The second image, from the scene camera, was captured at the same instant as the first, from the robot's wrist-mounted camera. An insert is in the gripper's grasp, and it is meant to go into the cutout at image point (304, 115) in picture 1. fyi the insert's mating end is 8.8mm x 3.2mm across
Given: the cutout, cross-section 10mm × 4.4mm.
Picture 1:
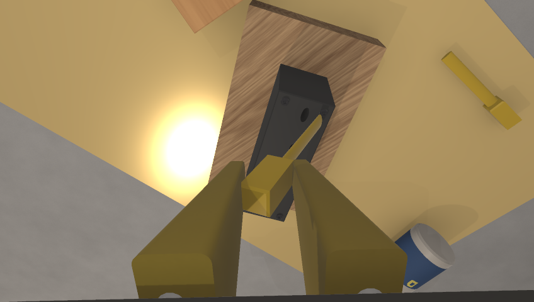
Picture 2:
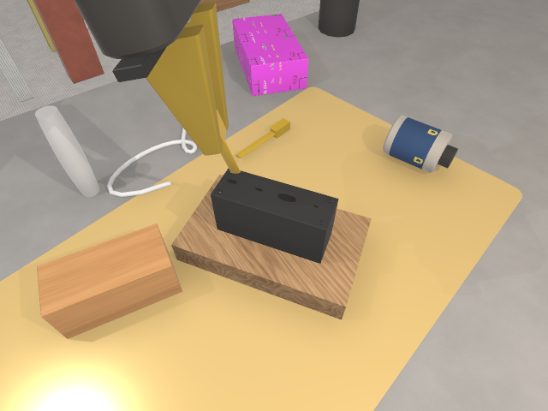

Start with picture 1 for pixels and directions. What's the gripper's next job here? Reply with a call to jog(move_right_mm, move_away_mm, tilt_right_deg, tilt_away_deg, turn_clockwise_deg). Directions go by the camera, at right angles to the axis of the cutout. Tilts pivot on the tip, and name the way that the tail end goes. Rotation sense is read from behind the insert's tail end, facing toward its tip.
jog(-8.2, -4.0, 20, 9, 18)

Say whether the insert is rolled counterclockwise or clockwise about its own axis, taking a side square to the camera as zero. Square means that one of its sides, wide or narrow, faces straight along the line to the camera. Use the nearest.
Counterclockwise

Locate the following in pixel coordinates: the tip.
x=319, y=121

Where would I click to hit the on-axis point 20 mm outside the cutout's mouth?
x=306, y=131

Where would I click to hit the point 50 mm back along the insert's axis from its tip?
x=289, y=157

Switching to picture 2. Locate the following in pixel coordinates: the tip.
x=235, y=172

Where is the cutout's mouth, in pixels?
x=231, y=181

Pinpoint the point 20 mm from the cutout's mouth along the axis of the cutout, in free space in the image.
x=229, y=164

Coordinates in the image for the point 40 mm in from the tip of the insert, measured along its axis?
x=224, y=151

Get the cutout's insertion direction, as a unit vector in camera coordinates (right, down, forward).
[0.00, 0.64, 0.77]

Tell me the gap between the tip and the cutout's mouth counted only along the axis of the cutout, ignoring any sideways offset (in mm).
3.0 mm

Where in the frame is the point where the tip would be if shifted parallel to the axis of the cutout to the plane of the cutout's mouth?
x=236, y=174

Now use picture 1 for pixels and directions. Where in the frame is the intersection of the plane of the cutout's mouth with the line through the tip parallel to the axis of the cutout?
x=319, y=118

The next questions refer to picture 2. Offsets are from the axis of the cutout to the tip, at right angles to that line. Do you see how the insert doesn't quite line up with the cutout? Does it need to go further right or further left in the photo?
It needs to go further left.
